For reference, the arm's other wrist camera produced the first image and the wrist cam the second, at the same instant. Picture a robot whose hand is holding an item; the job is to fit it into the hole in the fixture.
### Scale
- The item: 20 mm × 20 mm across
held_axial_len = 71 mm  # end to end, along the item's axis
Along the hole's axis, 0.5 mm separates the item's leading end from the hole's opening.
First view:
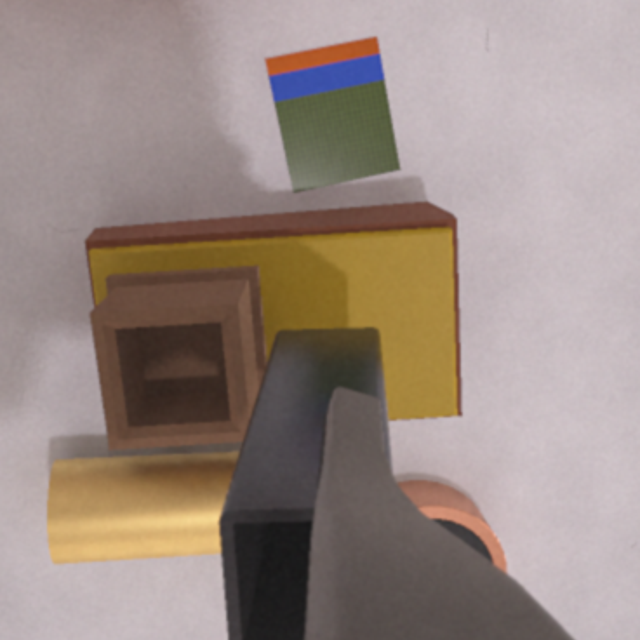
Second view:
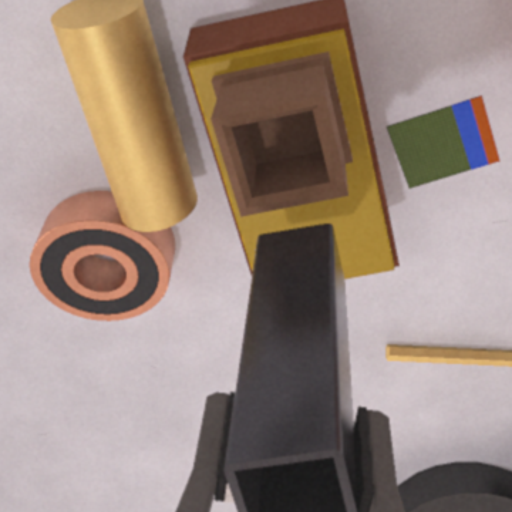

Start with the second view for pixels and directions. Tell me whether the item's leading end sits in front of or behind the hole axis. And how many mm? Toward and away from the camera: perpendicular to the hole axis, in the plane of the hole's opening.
29.6 mm behind
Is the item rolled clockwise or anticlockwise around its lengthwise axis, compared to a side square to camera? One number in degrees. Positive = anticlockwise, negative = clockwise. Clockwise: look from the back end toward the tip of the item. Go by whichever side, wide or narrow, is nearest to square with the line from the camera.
13
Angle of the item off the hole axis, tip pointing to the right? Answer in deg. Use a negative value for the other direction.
1
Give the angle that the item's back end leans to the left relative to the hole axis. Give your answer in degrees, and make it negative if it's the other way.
1
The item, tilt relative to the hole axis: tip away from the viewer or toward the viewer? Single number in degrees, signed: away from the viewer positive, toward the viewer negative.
1
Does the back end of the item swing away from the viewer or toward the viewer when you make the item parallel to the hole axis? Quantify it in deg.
1° away
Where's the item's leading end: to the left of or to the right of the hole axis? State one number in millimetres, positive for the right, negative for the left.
6.2
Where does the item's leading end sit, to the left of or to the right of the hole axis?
right
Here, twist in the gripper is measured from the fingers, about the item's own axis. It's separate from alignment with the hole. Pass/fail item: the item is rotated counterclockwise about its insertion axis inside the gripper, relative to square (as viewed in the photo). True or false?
True
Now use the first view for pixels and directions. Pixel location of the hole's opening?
(172, 378)
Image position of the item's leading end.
(329, 378)
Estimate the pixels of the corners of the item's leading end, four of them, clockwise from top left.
(274, 329), (380, 326), (382, 424), (280, 427)
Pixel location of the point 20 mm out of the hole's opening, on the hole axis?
(151, 417)
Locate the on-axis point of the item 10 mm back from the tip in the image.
(327, 396)
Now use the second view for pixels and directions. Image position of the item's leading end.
(301, 260)
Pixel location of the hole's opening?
(281, 158)
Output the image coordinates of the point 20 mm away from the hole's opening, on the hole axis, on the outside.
(278, 200)
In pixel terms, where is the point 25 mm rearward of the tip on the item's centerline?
(299, 323)
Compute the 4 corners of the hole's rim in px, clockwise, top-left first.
(230, 130), (312, 113), (330, 185), (251, 201)
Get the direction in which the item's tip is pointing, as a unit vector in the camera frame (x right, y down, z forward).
[0.01, -0.38, 0.93]
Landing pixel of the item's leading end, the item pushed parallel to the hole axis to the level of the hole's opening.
(301, 259)
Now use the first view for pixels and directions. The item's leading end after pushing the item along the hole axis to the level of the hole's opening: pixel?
(329, 377)
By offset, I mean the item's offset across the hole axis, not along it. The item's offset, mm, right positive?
29.1 mm
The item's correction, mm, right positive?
-29.1 mm
